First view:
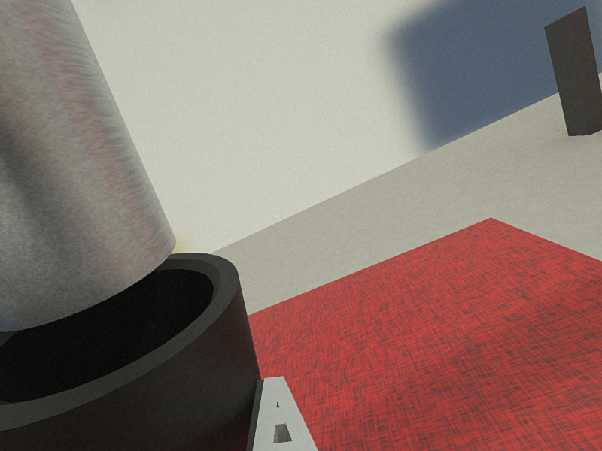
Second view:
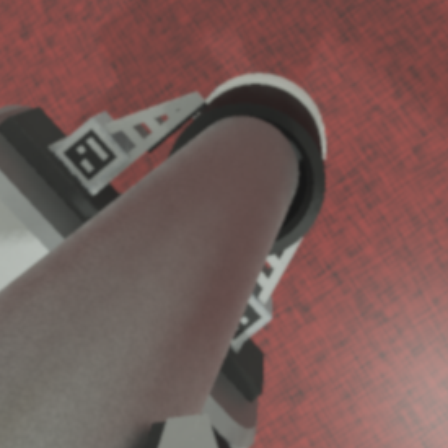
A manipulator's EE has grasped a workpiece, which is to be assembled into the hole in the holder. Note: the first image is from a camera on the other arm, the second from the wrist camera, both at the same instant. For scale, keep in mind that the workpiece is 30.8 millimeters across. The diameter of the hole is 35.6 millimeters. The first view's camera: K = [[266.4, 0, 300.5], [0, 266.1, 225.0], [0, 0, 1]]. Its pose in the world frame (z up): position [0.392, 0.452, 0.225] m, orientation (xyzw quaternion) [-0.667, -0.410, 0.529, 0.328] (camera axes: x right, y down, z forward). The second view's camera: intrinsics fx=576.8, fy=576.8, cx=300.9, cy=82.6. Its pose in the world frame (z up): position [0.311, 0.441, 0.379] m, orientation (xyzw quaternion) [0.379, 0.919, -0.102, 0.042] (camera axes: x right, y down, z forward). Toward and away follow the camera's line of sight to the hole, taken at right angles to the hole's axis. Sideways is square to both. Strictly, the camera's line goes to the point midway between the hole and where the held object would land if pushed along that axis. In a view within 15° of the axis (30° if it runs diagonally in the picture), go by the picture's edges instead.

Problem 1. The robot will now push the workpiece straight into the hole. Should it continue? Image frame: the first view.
No. Swing the workpiece's rear end 7.3° right and 2.0° farther from the camera, pivoting on its tip. Shift the workpiece 5 mm closer to the camera. Then slide it straight in.
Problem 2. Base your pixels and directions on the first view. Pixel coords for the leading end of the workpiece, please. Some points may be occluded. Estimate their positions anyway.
[94, 268]
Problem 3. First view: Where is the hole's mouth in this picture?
[114, 304]
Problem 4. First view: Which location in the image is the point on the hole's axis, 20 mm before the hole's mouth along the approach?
[73, 202]
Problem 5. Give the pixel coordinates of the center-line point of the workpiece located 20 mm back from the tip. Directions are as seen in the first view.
[31, 167]
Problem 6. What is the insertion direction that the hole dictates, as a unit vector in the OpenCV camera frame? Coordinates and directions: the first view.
[0.12, 0.94, 0.31]
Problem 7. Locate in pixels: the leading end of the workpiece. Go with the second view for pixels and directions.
[243, 170]
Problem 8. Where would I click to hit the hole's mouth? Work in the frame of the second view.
[245, 183]
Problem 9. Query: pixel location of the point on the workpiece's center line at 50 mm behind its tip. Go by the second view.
[182, 250]
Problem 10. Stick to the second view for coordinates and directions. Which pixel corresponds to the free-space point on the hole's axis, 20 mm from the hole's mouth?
[237, 207]
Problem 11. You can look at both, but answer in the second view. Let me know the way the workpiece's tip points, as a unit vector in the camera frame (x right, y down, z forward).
[0.13, -0.15, 0.98]
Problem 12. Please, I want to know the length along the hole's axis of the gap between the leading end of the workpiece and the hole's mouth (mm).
6 mm
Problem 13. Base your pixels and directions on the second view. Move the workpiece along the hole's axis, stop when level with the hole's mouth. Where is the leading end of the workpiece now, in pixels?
[245, 164]
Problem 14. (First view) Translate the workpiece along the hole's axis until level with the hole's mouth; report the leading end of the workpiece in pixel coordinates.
[105, 296]
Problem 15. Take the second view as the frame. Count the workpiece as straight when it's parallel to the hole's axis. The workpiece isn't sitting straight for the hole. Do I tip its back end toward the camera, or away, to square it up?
Toward
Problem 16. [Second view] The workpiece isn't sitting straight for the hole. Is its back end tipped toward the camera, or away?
Away
